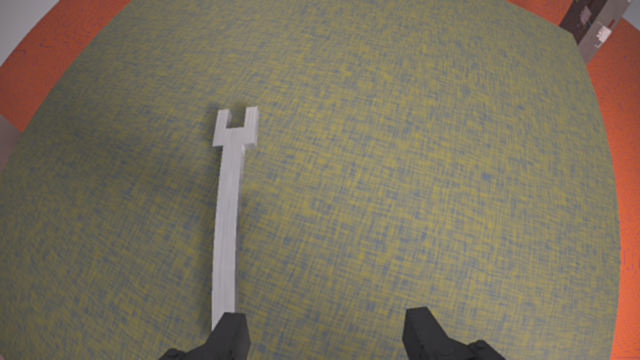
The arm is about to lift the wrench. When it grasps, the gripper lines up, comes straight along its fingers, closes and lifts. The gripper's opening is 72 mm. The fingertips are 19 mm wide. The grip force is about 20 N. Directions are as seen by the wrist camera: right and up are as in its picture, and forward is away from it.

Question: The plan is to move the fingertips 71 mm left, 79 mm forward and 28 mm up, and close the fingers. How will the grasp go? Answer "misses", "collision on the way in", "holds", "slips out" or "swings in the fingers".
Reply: holds
